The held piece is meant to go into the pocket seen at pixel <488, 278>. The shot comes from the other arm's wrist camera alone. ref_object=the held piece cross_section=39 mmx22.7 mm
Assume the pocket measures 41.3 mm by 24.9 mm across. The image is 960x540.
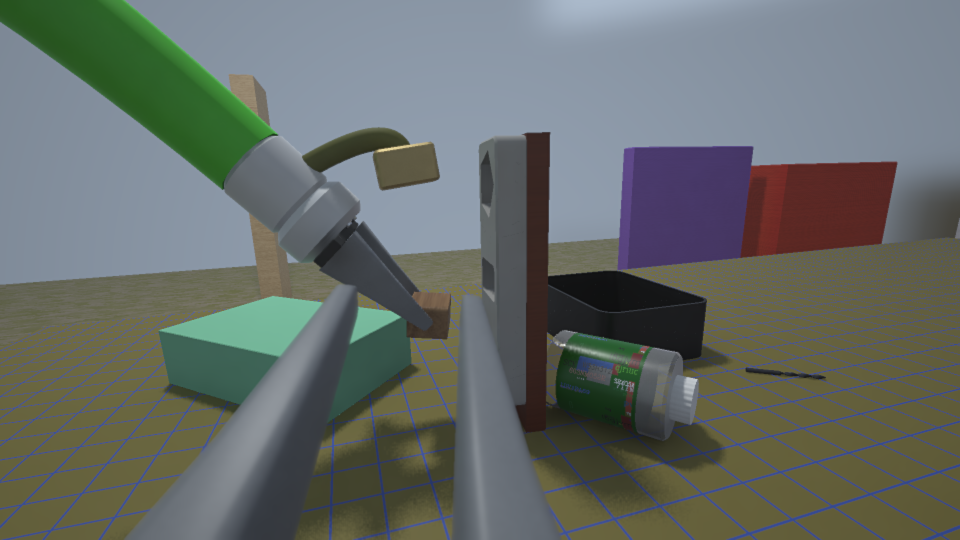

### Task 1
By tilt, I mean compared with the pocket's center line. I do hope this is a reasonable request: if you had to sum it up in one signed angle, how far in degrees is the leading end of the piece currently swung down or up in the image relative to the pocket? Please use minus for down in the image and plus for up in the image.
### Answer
-7°
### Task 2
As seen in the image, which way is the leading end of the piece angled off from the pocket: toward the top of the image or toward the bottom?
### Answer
bottom
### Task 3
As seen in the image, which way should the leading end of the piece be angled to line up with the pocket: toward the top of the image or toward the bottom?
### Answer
top
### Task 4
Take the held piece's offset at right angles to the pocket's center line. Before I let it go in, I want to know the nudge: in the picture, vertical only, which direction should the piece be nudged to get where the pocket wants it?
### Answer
Up
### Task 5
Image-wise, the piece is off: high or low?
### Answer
Low
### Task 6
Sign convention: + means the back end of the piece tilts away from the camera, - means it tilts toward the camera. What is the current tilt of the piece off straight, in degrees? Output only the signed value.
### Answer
+8
